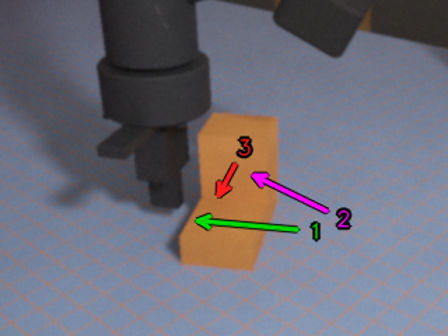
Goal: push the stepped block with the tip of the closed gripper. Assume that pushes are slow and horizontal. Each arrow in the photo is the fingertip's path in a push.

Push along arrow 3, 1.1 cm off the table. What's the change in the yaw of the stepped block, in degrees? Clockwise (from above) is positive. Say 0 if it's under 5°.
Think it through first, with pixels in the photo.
The push goes from (235, 164) to (218, 194).
In the photo, it goes mostly down.
The center of mass is at (236, 187). Projected to the push's height, it's at (237, 204).
The push's line passes left of the center of mass.
Pushing down, left of the center of mass, turns it counterclockwise.
Answer: -13
